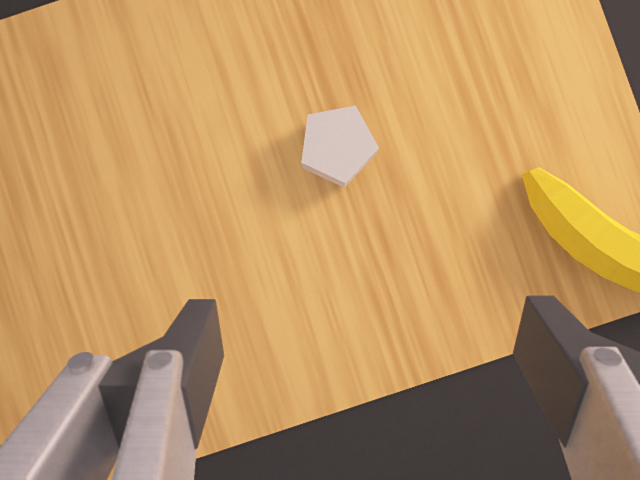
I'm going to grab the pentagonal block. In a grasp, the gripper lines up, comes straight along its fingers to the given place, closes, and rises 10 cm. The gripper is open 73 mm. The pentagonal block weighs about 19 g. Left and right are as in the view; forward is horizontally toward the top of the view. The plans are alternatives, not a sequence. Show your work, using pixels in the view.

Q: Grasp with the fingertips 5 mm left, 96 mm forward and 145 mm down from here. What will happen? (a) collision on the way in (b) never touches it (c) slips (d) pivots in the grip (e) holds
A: Open fingertips: (271, 117) and (400, 115)
Their height above the table: 10 mm
Way in: clear.
The fingers overlap it by 13 mm from their tips.
Width at the pads: 37 mm
Once gripped, the pads press on it about 20° from head-on.
Weight: about 19 g
Center of mass: (337, 146)
The pads can hold that.
Answer: e

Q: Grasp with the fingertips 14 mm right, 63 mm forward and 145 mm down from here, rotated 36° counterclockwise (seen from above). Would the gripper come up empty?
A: Open fingertips: (318, 212) and (421, 134)
Their height above the table: 10 mm
Way in: clear.
The fingers overlap it by 5 mm from their tips.
They meet a corner or a slope.
That's too steep for friction to hold.
Answer: Yes

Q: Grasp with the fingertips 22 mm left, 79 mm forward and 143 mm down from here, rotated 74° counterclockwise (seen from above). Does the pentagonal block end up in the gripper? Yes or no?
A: Open fingertips: (288, 208) and (322, 83)
Their height above the table: 12 mm
Way in: clear.
The fingers overlap it by 11 mm from their tips.
Width at the pads: 35 mm
Once gripped, the pads press on it about 20° from head-on.
Weight: about 19 g
Center of mass: (337, 146)
The pads can hold that.
Answer: Yes

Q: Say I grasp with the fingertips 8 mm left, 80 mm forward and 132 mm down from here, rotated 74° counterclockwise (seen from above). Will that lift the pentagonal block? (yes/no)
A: Open fingertips: (313, 204) and (348, 74)
Their height above the table: 23 mm
Way in: clear.
Between the pads: nothing. They close 1 mm short of it.
Answer: no

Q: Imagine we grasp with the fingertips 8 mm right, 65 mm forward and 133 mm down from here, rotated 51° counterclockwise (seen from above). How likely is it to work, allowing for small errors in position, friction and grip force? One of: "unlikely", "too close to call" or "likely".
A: Open fingertips: (318, 218) and (402, 113)
Their height above the table: 22 mm
Way in: clear.
Between the pads: nothing. They close 3 mm short of it.
Answer: unlikely
